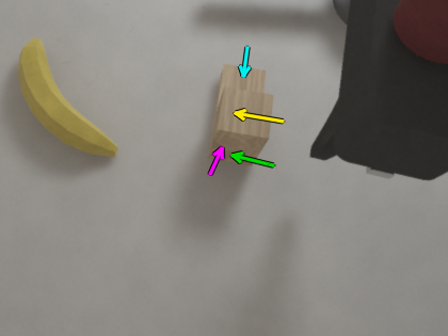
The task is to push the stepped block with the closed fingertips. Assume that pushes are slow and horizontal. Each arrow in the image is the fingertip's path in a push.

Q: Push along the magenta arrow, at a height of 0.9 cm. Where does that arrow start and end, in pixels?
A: From (210, 173) to (221, 148)

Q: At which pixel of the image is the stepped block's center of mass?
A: (239, 118)

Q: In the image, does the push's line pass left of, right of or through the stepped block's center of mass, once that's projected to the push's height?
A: Through it

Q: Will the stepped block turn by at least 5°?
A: No.
